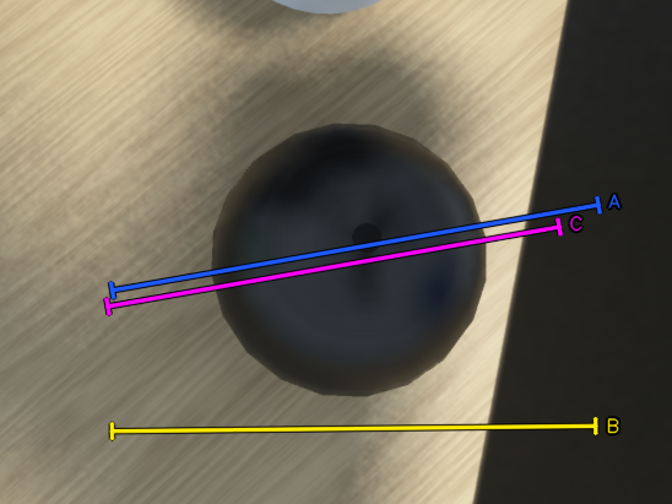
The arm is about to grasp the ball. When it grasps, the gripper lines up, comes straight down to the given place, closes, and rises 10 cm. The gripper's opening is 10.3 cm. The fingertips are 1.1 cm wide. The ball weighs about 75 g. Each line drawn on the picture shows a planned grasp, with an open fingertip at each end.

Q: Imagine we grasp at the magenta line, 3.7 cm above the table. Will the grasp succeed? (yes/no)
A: yes
